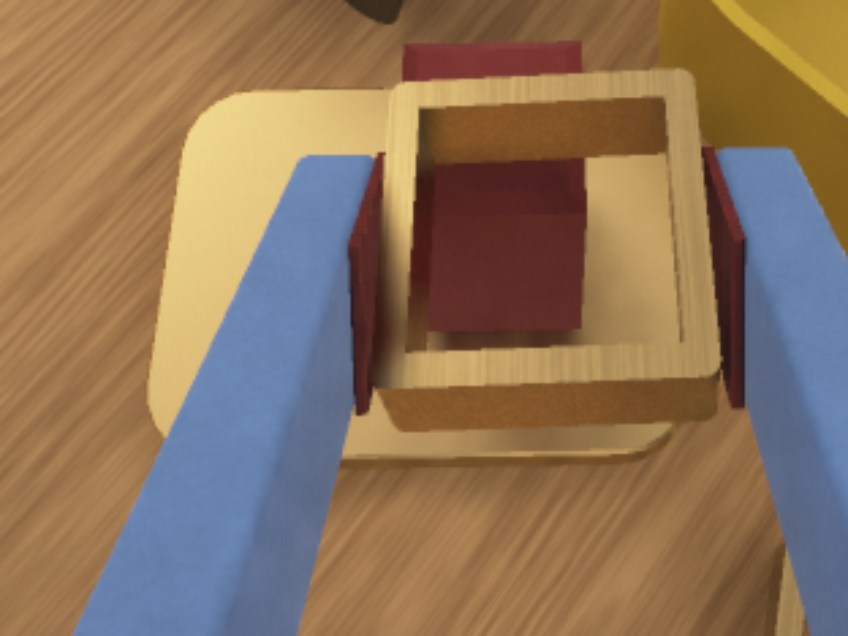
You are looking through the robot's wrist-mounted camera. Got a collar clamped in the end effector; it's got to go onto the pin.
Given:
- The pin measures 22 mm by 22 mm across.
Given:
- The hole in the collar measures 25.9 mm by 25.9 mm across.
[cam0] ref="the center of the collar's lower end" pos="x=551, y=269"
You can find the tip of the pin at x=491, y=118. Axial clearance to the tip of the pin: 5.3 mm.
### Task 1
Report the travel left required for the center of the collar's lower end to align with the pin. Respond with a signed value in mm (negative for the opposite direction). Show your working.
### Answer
Leading end at x=551, y=269, pin at x=491, y=118
Gap along the axis ≈ 5.3 mm
Pushed straight on, it lands at x=551, y=285
Its miss has a component of 50.7 px right
Scale that way ≈ 8.81 px/mm
Offset = 50.7 / 8.81 = 5.8 mm
Answer: 5.8
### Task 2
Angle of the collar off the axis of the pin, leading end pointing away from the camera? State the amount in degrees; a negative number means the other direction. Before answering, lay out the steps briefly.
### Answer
Leading end at x=551, y=269
10 mm back along its center line: x=544, y=228
If it were straight, that would be at x=551, y=237
The difference has a component of 9.8 px away from the camera
At about 9.77 px/mm, that's 9.8 / 9.77 = 1.0 mm
Its tail end leans asin(1.0 / 10) = 6° that way, so its leading end points towards the camera
Answer: -6
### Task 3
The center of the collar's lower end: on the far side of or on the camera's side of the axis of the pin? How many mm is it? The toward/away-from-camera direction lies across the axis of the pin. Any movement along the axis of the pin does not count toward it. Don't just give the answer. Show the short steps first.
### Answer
Leading end at x=551, y=269, pin at x=491, y=118
Gap along the axis ≈ 5.3 mm
Pushed straight on, it lands at x=551, y=285
Its miss has a component of 170.5 px towards the camera
Scale that way ≈ 8.48 px/mm
Offset = 170.5 / 8.48 = 20.1 mm
Answer: 20.1 mm to the camera's side
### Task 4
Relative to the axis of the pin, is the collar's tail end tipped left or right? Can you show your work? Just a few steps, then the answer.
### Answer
Leading end at x=551, y=269
10 mm back along its center line: x=544, y=228
If it were straight, that would be at x=551, y=237
The difference has a component of 6.3 px left
At about 9.99 px/mm, that's 6.3 / 9.99 = 0.6 mm
Its tail end leans asin(0.6 / 10) = 3° that way, so its leading end points right
Answer: Left
